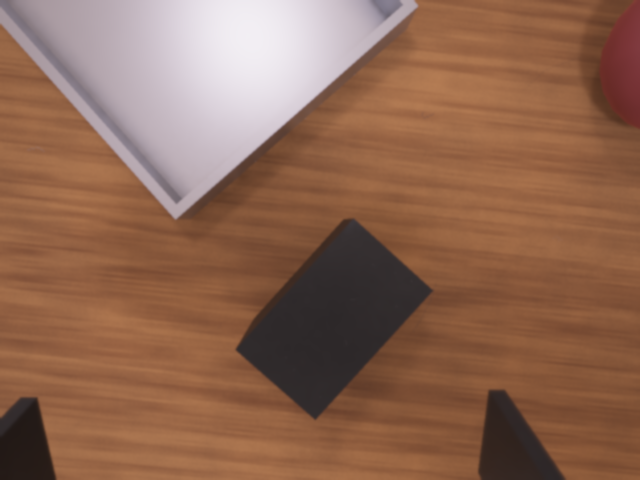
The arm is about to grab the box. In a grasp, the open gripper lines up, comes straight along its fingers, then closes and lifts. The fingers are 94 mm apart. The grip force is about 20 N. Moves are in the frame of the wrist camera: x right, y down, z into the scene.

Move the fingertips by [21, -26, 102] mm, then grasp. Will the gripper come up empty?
No
